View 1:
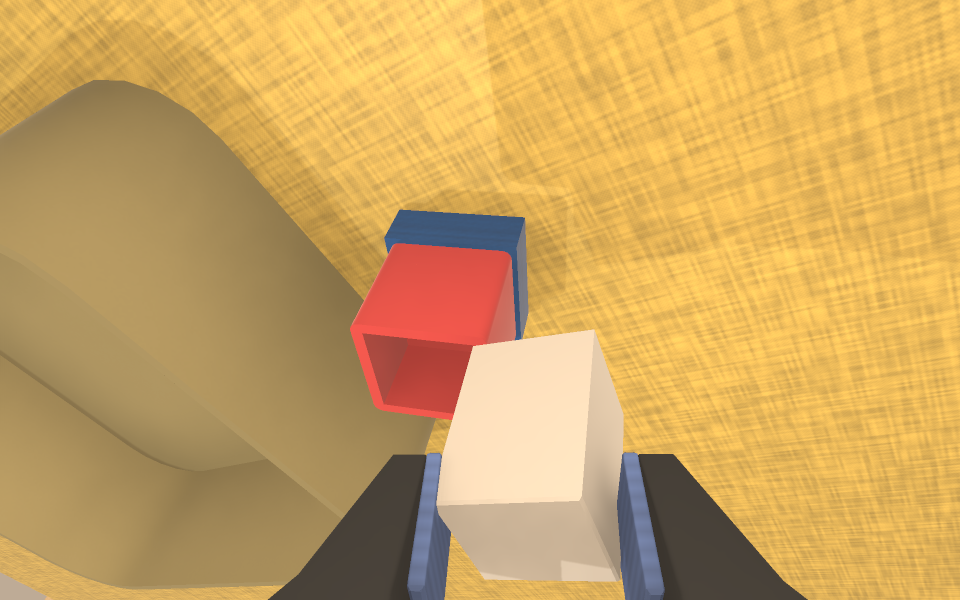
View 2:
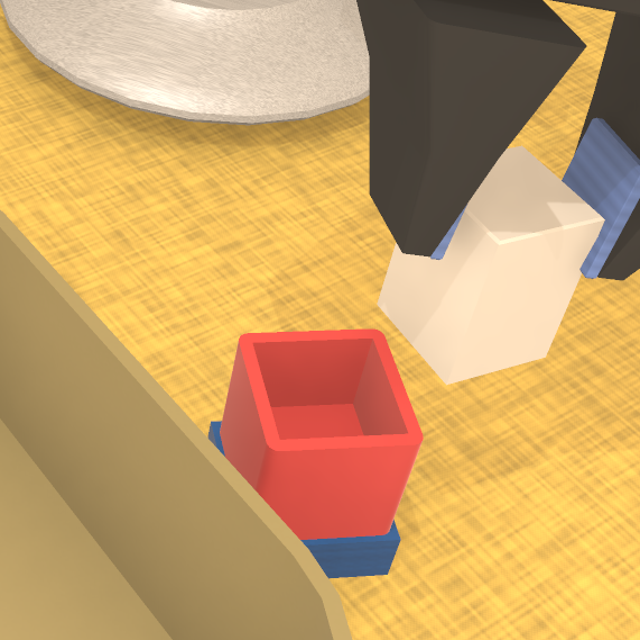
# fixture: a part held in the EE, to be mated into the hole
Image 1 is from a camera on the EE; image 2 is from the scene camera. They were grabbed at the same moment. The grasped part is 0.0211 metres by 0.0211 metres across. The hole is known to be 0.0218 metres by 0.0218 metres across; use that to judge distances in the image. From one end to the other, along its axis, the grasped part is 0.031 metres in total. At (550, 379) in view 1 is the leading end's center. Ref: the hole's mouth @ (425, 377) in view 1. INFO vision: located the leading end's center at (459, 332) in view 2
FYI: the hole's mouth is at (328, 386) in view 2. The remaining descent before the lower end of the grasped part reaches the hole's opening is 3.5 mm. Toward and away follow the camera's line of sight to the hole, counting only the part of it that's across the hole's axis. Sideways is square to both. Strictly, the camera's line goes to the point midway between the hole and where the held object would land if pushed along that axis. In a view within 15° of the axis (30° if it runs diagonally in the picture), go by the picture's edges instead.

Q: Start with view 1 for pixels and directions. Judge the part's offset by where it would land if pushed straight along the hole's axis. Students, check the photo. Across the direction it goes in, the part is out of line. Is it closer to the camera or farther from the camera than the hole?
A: Closer

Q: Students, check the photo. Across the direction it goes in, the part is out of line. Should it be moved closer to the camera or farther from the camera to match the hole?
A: Farther

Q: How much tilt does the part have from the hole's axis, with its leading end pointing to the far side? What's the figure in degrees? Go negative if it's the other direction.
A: 2.9

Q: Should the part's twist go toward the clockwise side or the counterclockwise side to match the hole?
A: clockwise

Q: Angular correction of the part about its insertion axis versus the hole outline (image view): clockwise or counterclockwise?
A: clockwise

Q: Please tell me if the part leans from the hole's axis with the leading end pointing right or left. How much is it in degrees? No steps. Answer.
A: 1.0° left

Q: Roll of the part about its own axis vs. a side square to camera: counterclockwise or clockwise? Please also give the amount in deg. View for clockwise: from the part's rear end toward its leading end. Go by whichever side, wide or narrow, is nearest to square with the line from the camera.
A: 22.1° counterclockwise

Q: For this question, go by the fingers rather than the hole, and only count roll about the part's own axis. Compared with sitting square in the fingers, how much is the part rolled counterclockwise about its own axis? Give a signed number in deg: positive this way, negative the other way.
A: 17.2
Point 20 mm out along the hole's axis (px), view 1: (393, 465)
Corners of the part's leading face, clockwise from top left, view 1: (476, 345), (592, 329), (620, 411), (514, 420)
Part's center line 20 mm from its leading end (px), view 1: (536, 477)
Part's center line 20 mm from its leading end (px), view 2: (492, 243)
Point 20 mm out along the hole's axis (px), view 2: (352, 302)
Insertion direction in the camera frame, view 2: [-0.07, 0.73, 0.68]
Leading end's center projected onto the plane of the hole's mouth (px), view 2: (454, 346)
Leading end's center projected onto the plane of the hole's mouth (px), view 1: (552, 364)
